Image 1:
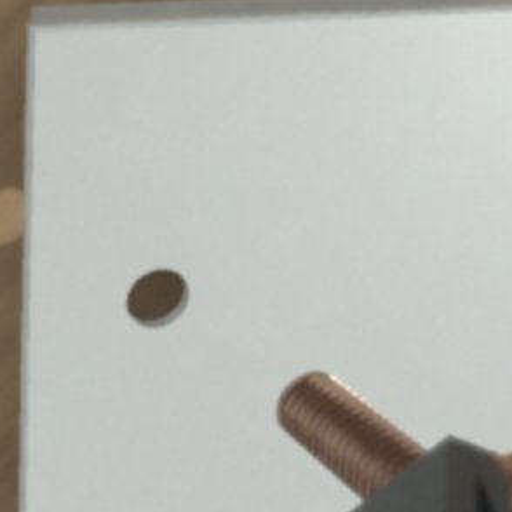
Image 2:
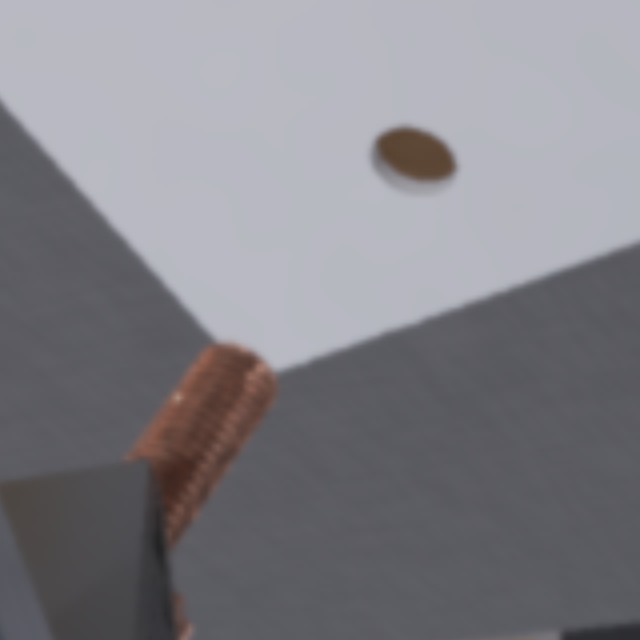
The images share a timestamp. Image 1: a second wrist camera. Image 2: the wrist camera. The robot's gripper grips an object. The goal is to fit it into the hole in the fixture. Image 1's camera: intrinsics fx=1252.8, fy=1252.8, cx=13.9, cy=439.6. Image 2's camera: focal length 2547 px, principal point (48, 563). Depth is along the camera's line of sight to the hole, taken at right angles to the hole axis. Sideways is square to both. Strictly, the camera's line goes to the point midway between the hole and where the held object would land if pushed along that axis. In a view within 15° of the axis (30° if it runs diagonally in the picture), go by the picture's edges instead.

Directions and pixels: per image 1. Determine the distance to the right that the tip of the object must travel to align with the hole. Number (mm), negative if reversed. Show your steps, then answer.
Tip at (306, 402), hole at (158, 299)
Gap along the axis ≈ 25.7 mm
Pushed straight in, it lands at (203, 271)
Its miss has a component of 53.0 px to the right
Scale that way ≈ 10.23 px/mm
Offset = 53.0 / 10.23 = 5.2 mm
=> -5.2
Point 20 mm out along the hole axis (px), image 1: (227, 400)
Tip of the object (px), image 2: (240, 374)
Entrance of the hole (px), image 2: (413, 161)
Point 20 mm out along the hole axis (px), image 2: (333, 350)
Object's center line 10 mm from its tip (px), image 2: (173, 469)
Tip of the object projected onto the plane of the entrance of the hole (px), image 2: (349, 130)
